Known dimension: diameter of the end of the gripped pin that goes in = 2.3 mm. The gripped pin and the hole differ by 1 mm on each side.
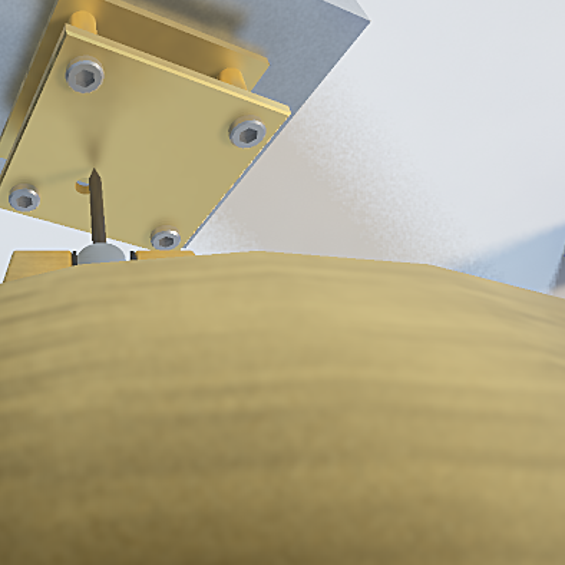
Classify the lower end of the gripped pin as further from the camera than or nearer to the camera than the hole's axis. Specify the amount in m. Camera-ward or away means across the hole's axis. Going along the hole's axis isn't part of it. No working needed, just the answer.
nearer, 0.004 m

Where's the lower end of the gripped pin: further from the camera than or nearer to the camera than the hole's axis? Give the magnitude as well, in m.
nearer, 0.004 m

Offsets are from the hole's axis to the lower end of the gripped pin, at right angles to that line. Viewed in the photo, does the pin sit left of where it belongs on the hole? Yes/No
No

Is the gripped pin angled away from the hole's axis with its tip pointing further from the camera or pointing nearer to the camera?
further

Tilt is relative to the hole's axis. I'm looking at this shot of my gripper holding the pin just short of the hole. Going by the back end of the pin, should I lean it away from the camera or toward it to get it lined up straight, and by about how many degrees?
Away from the camera, 5°
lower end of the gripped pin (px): (94, 168)
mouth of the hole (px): (86, 186)
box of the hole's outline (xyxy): [74, 177, 97, 194]
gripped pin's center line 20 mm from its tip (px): (99, 241)
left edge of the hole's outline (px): (74, 186)
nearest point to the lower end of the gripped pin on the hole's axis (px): (86, 186)
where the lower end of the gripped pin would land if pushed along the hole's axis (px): (94, 168)
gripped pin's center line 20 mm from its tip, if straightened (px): (99, 249)
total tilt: 5°
